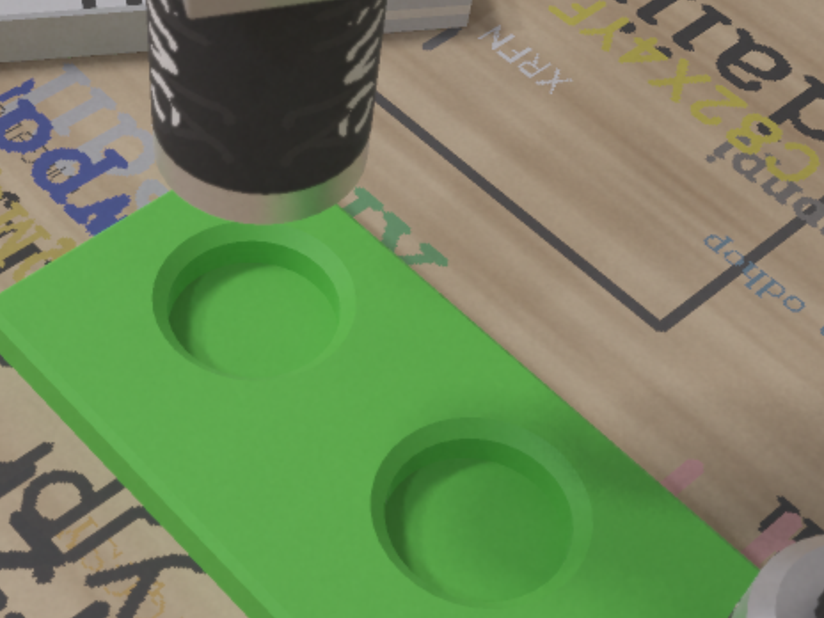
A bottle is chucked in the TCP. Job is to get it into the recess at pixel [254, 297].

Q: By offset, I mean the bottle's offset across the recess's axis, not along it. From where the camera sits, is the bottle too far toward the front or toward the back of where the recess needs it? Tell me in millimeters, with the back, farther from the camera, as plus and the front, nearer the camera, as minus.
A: -15.8 mm

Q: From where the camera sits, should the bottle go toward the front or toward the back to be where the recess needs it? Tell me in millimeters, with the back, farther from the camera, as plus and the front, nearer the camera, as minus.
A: +15.8 mm

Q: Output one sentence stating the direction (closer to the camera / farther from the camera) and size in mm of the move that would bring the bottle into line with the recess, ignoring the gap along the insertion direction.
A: Move it 15.8 mm farther from the camera.
